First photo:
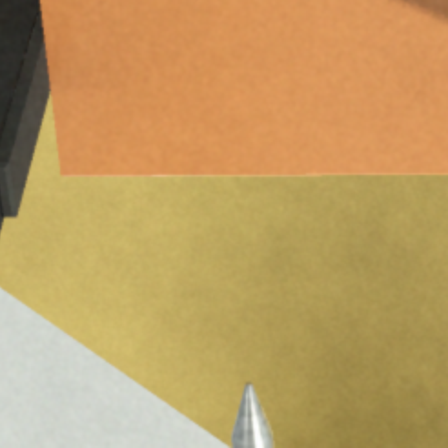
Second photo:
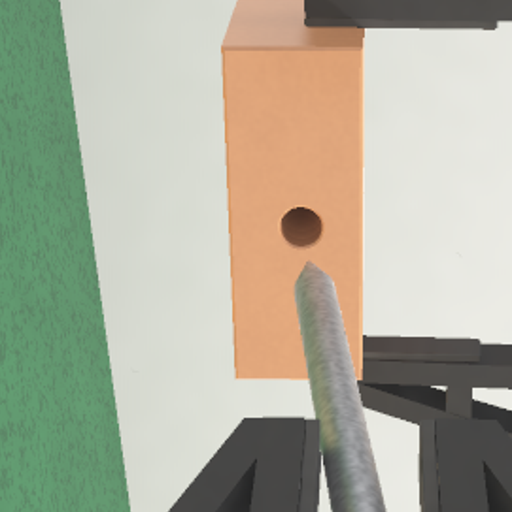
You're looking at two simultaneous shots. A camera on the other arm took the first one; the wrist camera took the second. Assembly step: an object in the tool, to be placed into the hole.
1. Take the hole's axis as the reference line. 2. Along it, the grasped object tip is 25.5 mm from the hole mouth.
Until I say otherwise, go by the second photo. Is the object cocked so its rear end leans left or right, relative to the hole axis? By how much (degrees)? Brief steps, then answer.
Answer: Leading end at (309, 263)
30 mm back along its center line: (342, 431)
If it were straight, that would be at (292, 421)
The difference has a component of 50.7 px right
At about 13.4 px/mm, that's 50.7 / 13.4 = 3.8 mm
Its rear end leans asin(3.8 / 30) = 7° that way, so its leading end points left
Final answer: Right, 7°
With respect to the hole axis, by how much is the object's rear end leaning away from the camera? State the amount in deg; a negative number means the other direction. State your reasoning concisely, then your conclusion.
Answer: Leading end at (309, 263)
30 mm back along its center line: (342, 431)
If it were straight, that would be at (292, 421)
The difference has a component of 5.3 px away from the camera
At about 11.64 px/mm, that's 5.3 / 11.64 = 0.5 mm
Its rear end leans asin(0.5 / 30) = 1° that way, so its leading end points toward the camera
Final answer: 1
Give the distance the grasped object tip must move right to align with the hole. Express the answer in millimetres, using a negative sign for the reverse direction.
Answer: -1.2
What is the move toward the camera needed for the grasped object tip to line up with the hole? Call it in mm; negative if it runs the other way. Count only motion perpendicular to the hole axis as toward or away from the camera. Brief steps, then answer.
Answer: The second photo: leading end at (309, 263), hole at (301, 227)
The first photo: leading end at (248, 383), hole at (323, 127)
Let g be the gap along the axis, d the offset away from the second photo's camera, and s the offset to the right in the second photo
s ≈ 1.2 mm
In the second photo it looks 3.2 mm out along the axis: 0.37 g + 0.93 d - 0.01 s = 3.2
In the first photo it looks 22.2 mm out along the axis: 0.83 g - 0.07 d + 0.56 s = 22.2
Solving: g = 25.4 mm, d = -6.6 mm
Final answer: -6.6
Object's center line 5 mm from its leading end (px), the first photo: (251, 430)
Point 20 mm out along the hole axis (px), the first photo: (324, 319)
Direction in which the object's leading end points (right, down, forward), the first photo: [-0.04, -0.92, -0.38]
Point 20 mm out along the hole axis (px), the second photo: (291, 304)
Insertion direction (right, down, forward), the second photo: [0.02, -0.49, 0.87]
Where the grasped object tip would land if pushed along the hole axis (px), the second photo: (318, 170)
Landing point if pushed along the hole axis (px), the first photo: (238, 142)
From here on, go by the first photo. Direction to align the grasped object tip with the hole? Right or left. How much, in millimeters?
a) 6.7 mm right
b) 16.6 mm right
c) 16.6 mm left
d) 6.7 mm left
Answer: a
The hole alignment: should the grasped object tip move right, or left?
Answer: Right
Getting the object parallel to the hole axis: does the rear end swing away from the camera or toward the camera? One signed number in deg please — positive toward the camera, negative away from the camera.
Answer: -7
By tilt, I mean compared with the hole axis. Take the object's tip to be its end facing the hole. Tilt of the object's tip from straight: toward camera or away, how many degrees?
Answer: Away, 7°
